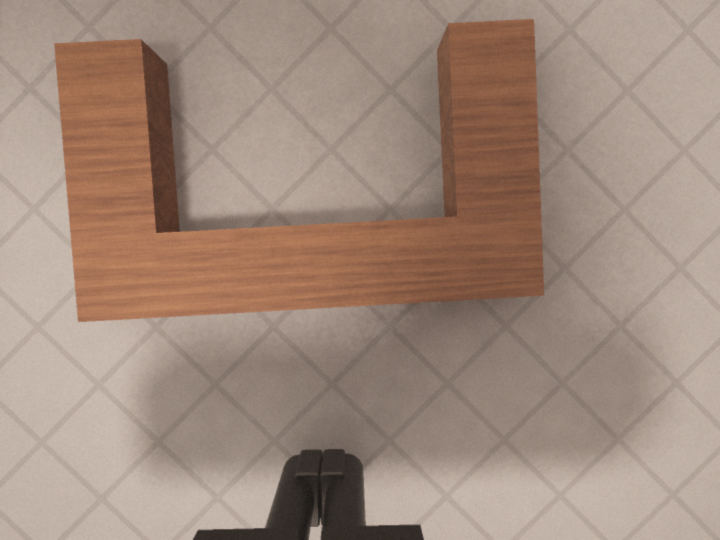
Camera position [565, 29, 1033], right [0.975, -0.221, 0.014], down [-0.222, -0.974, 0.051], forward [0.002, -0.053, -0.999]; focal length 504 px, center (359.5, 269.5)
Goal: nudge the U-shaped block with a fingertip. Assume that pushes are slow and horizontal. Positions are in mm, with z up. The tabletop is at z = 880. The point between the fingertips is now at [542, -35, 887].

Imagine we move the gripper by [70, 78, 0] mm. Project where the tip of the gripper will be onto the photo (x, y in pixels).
[498, 162]

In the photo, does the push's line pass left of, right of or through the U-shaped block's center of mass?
Right of it

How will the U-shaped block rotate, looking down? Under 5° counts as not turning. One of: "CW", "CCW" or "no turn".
CCW

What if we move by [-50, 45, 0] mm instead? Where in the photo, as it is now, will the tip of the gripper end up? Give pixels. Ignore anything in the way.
[121, 363]
